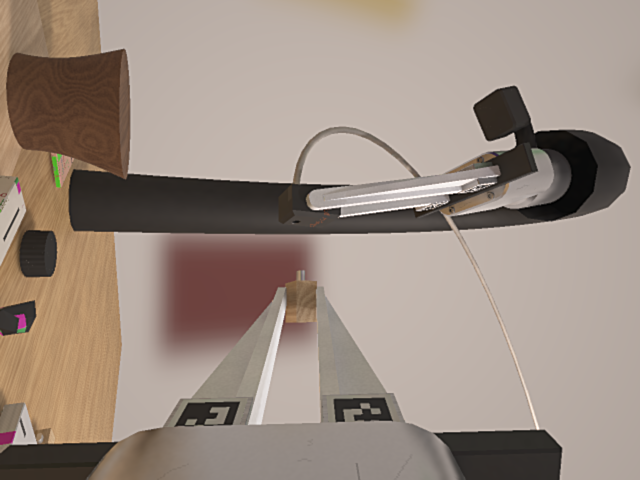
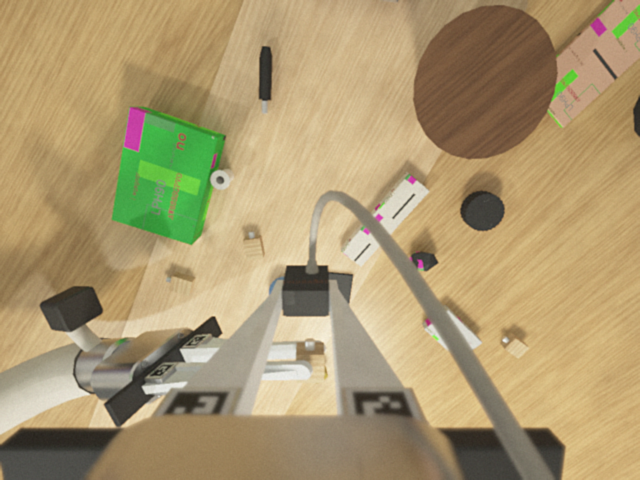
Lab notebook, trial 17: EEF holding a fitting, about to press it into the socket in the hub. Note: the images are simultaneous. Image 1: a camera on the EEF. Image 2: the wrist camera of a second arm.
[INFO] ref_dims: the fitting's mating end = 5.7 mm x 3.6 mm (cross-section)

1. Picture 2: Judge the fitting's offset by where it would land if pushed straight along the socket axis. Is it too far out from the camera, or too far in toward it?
Too far in toward the camera, 2 mm.
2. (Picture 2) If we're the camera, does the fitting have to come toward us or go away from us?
away from us
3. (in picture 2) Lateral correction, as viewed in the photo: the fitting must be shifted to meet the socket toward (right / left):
Right
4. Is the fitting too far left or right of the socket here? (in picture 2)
left
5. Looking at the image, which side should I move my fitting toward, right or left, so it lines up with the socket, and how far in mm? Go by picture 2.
Right, 2 mm
